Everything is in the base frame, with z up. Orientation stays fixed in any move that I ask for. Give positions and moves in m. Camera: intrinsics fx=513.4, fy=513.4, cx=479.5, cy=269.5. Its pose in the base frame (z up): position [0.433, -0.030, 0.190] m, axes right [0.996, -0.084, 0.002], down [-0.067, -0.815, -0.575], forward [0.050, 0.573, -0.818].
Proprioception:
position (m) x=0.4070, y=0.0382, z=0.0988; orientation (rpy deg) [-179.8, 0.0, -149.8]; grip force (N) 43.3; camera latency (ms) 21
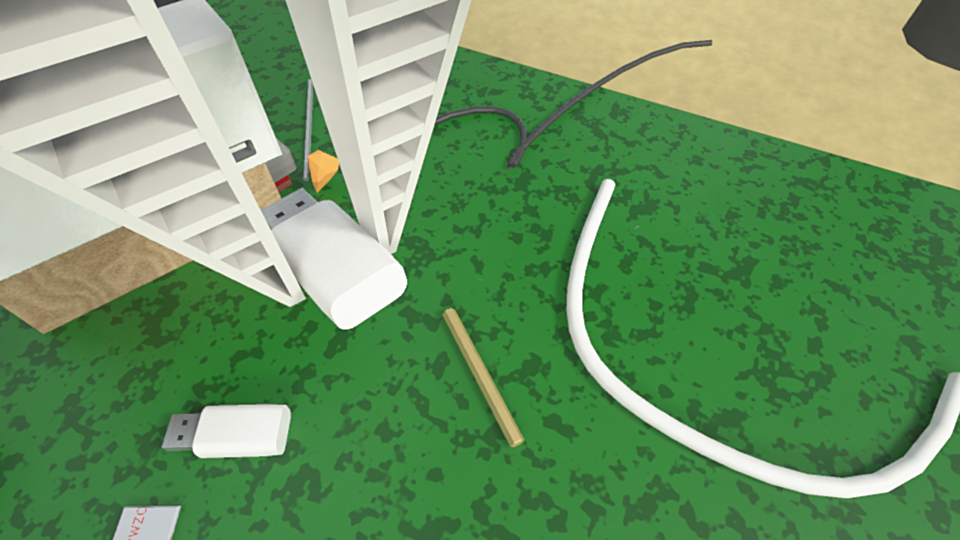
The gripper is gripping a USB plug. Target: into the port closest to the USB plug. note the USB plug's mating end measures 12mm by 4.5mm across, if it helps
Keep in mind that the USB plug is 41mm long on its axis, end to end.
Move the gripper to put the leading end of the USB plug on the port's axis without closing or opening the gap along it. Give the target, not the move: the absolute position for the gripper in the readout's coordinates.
x=0.4049, y=0.0368, z=0.0929
